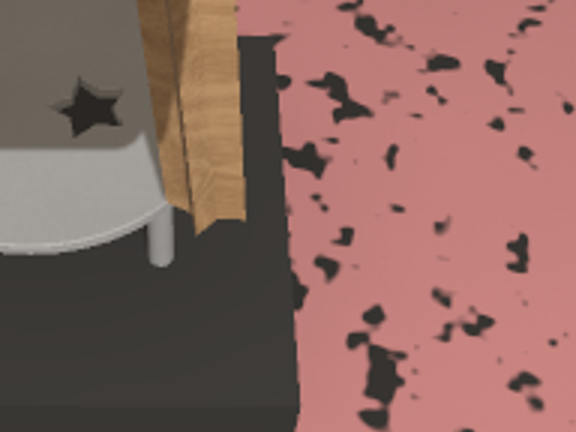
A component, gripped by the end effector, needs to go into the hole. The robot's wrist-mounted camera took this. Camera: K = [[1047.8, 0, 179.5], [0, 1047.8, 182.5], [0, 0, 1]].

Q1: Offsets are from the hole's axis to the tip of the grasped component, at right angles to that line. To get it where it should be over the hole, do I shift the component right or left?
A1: left

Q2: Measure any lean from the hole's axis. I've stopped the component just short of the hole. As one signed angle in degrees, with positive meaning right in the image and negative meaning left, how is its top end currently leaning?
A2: -4.4°

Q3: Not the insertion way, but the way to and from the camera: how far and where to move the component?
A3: 25.8 mm farther from the camera
